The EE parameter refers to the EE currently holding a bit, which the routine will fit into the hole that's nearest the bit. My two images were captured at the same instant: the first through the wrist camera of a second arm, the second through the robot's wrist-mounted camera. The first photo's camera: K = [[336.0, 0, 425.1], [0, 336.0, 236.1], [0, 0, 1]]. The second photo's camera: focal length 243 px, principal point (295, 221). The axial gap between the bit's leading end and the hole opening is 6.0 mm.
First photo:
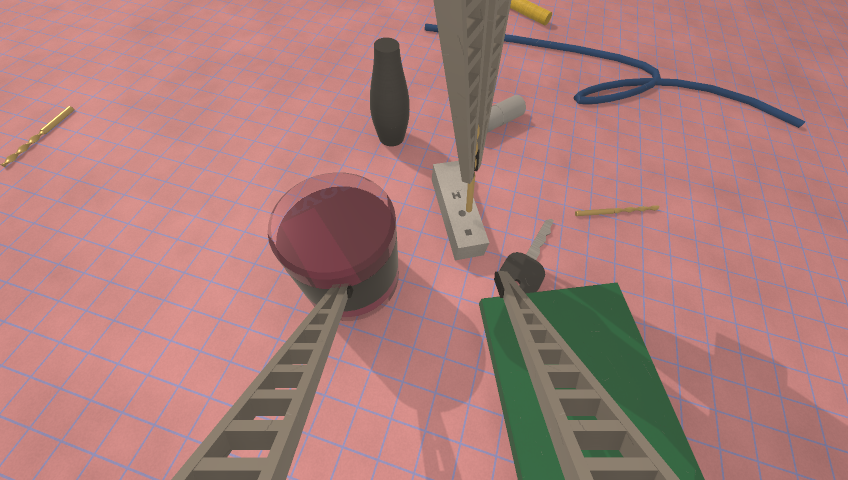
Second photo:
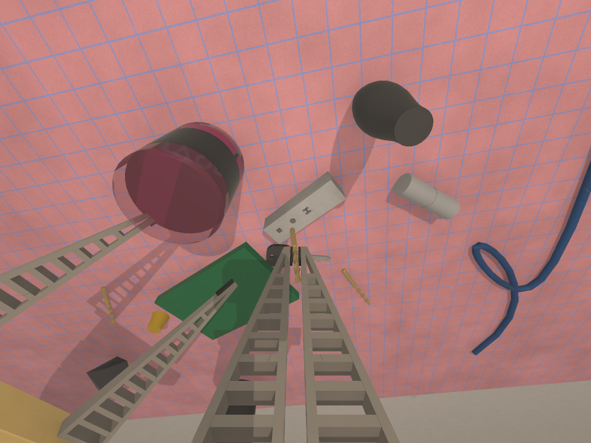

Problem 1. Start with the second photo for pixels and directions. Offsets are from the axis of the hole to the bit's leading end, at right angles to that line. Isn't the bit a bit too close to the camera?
No

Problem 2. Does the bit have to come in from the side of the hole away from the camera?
Yes

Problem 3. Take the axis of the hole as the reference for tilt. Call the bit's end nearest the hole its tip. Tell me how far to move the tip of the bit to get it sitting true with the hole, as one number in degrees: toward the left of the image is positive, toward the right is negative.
-4°

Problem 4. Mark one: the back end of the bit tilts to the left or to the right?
right

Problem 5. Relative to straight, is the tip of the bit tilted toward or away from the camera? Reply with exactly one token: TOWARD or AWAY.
AWAY

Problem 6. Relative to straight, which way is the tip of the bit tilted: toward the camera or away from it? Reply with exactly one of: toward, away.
away
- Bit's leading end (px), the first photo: (468, 210)
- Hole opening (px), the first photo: (462, 213)
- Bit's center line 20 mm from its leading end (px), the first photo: (471, 185)
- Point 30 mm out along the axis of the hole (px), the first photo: (470, 180)
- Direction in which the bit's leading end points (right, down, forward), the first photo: [0.05, 0.59, 0.80]
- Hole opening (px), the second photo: (292, 220)
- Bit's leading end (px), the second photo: (292, 229)
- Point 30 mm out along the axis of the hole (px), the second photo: (292, 246)
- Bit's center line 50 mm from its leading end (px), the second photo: (297, 271)
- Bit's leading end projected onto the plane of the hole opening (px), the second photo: (292, 224)
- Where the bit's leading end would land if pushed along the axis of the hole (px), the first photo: (467, 216)
